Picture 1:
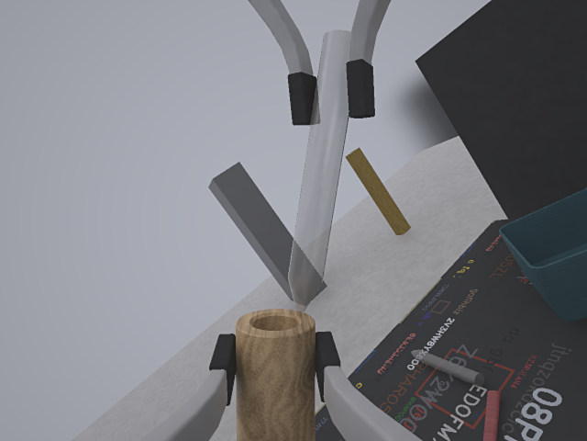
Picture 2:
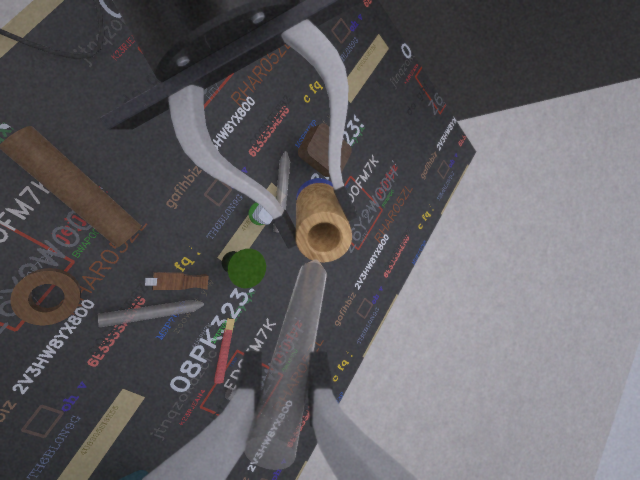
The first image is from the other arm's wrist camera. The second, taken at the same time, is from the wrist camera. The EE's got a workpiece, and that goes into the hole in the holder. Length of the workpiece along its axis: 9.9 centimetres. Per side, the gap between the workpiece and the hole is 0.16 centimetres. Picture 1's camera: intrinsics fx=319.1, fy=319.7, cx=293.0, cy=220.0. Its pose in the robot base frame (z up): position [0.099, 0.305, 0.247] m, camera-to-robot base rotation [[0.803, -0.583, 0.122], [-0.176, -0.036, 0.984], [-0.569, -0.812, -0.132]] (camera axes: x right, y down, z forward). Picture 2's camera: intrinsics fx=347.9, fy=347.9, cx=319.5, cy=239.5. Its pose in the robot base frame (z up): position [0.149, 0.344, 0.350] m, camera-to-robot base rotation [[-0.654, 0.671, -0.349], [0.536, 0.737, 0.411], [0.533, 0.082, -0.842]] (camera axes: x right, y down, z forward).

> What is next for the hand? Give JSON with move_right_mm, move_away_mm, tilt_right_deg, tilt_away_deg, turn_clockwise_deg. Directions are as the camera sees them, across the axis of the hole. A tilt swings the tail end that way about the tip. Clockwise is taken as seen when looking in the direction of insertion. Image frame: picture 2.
{"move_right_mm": 5.6, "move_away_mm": -12.6, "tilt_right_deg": 9, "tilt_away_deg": 2, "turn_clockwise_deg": 0}
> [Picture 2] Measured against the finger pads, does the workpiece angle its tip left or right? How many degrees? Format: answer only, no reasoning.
9.6 degrees right
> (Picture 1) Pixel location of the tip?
(300, 309)
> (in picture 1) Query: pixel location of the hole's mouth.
(275, 320)
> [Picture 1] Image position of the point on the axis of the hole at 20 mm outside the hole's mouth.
(275, 263)
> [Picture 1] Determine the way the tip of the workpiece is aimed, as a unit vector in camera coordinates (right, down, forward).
[-0.14, 0.98, 0.12]
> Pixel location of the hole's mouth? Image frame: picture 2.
(324, 238)
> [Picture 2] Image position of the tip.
(315, 262)
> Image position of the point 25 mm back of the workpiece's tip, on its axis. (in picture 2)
(309, 290)
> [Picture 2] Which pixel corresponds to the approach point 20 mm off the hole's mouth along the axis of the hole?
(327, 258)
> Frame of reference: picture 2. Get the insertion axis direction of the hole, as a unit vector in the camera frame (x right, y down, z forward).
[-0.06, -0.45, 0.89]
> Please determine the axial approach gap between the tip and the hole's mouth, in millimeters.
0.4
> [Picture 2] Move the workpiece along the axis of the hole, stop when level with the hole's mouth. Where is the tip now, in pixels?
(315, 261)
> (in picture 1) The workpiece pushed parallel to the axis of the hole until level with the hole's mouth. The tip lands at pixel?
(300, 311)
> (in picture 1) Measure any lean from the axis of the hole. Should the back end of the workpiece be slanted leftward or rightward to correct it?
It should be slanted leftward.
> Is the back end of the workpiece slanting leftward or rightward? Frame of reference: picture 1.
It slants rightward.
